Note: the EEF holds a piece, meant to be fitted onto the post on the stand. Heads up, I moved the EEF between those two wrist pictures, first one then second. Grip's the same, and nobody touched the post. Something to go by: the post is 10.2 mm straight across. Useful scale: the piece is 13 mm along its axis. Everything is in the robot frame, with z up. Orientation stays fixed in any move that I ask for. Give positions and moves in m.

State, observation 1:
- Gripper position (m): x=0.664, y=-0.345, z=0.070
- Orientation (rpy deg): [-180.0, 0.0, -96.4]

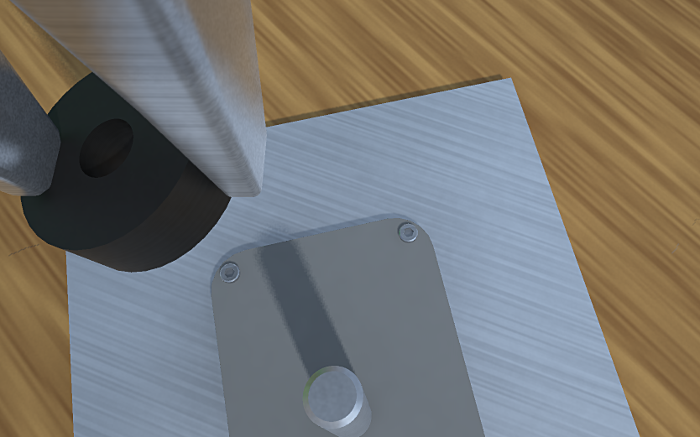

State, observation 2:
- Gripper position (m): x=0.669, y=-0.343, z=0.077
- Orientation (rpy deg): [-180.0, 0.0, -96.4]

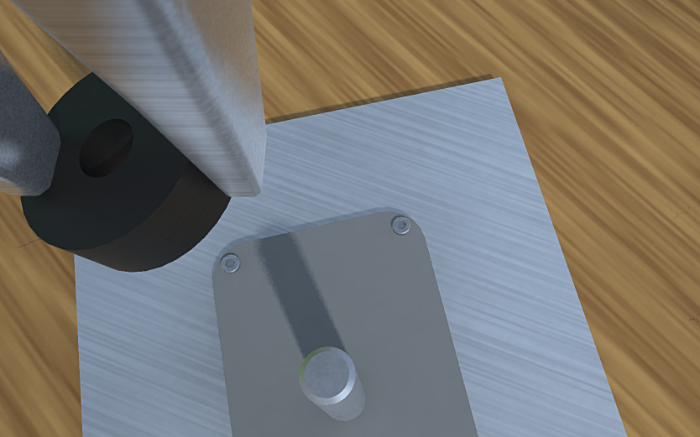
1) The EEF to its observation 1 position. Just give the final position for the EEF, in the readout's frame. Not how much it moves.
x=0.664, y=-0.345, z=0.070
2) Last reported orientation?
[-180.0, 0.0, -96.4]
